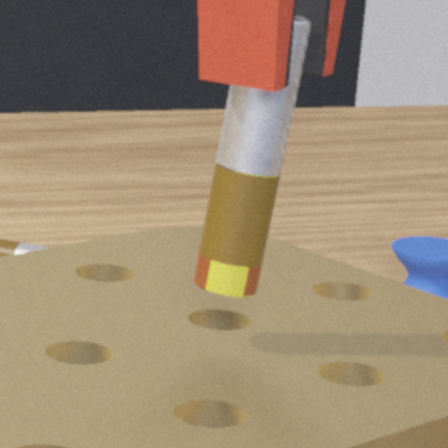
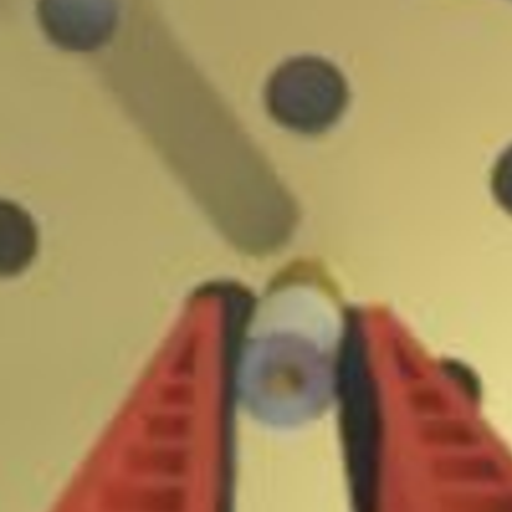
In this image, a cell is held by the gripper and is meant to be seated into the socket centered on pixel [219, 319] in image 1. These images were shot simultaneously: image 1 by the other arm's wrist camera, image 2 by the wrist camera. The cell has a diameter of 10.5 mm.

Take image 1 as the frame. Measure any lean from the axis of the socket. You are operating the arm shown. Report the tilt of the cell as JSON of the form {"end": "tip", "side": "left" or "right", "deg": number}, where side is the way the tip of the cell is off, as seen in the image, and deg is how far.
{"end": "tip", "side": "left", "deg": 7}

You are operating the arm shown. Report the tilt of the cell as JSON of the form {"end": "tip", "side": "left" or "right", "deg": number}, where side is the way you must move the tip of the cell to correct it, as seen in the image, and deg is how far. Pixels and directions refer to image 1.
{"end": "tip", "side": "right", "deg": 7}

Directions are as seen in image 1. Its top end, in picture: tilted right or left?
right

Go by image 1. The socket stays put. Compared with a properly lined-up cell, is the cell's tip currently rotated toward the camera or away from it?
The tip is rotated 2° toward the camera.

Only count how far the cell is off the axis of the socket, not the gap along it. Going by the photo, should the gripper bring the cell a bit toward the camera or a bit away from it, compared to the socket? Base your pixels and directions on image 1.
A bit away from the camera, 11.7 mm.

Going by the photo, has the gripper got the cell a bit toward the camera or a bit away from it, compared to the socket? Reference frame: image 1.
A bit toward the camera, 11.7 mm.
